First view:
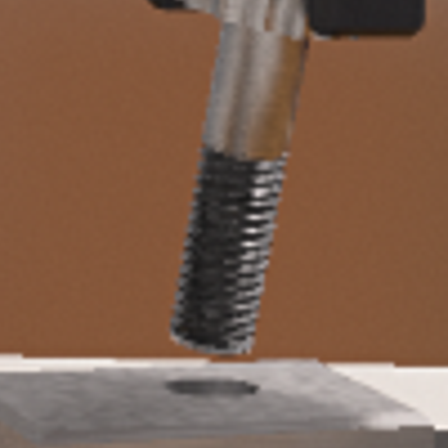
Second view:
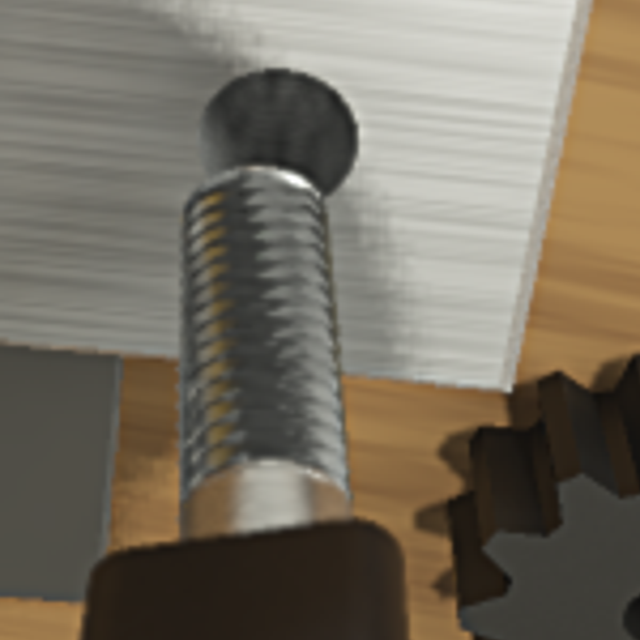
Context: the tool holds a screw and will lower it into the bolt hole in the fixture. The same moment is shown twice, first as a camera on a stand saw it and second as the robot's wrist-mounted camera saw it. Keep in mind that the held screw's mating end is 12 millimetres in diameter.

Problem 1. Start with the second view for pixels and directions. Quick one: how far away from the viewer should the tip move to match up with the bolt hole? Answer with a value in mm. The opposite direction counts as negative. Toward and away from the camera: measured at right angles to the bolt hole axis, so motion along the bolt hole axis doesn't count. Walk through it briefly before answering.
The second view: tip at (254, 218), bolt hole at (278, 141)
The first view: tip at (210, 339), bolt hole at (211, 387)
Let g be the gap along the axis, d the offset away from the second view's camera, and s the offset to the right in the second view
s ≈ -1.7 mm
In the second view it looks 6.1 mm out along the axis: 0.47 g + 0.88 d + 0.01 s = 6.1
In the first view it looks 6.7 mm out along the axis: 0.98 g - 0.18 d + 0.09 s = 6.7
Solving: g = 7.5 mm, d = 2.9 mm
=> -2.9
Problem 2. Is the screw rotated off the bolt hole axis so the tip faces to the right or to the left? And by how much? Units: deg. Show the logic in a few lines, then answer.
Tip at (254, 218)
20 mm back along its center line: (261, 414)
If it were straight, that would be at (247, 364)
The difference has a component of 15.7 px to the right
At about 14.27 px/mm, that's 15.7 / 14.27 = 1.1 mm
Its tail end leans asin(1.1 / 20) = 3° that way, so its tip points to the left
=> 3 degrees left
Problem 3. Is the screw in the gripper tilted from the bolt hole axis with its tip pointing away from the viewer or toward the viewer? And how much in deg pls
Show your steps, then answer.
Tip at (254, 218)
20 mm back along its center line: (261, 414)
If it were straight, that would be at (247, 364)
The difference has a component of 54.8 px away from the viewer
At about 11.7 px/mm, that's 54.8 / 11.7 = 4.7 mm
Its tail end leans asin(4.7 / 20) = 14° that way, so its tip points toward the viewer
=> 14 degrees toward
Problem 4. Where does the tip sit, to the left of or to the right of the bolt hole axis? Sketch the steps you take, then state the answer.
Tip at (254, 218), bolt hole at (278, 141)
Gap along the axis ≈ 7.5 mm
Pushed straight in, it lands at (256, 172)
Its miss has a component of 21.0 px to the left
Scale that way ≈ 12.13 px/mm
Offset = 21.0 / 12.13 = 1.7 mm
=> Left
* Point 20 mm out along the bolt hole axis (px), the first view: (213, 246)
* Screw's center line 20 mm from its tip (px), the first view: (234, 205)
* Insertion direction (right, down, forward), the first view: [-0.07, 0.96, 0.27]
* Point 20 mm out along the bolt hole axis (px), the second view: (275, 271)
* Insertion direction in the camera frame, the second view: [0.00, -0.46, 0.89]
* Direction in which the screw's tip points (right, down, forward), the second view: [-0.05, -0.66, 0.75]
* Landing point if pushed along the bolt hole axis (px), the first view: (209, 392)
